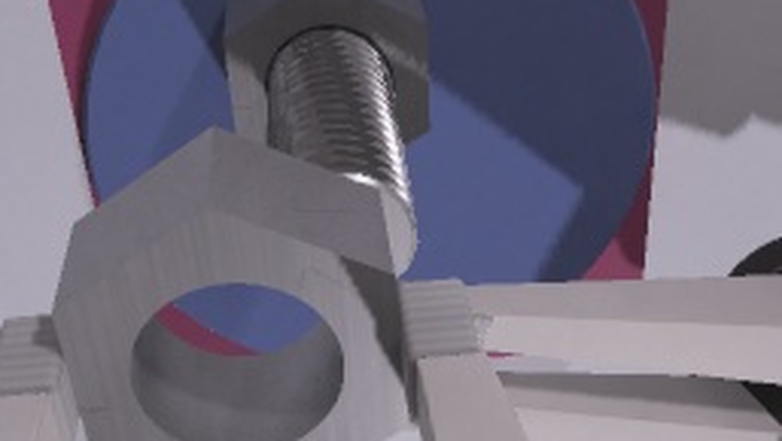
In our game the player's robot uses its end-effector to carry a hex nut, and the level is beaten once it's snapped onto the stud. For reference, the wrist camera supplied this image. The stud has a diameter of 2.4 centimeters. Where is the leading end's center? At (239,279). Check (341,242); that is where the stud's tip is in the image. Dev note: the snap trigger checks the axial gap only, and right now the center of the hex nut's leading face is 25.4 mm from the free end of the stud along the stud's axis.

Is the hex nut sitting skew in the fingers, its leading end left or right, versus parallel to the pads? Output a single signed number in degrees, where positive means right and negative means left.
0
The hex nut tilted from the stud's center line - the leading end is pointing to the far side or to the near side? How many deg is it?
0°
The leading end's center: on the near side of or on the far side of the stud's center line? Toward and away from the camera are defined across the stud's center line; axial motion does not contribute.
Near side
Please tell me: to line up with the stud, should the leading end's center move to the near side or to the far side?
Far side
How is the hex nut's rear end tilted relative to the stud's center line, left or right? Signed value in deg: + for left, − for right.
-1
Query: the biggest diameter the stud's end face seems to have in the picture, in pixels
141 px
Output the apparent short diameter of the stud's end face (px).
120 px
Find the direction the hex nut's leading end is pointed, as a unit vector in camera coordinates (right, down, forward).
[-0.08, -0.57, 0.82]
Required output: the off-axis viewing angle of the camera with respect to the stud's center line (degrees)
31°
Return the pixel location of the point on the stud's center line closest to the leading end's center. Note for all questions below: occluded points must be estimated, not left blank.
(349,338)
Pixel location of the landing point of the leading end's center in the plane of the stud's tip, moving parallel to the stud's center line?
(244,186)
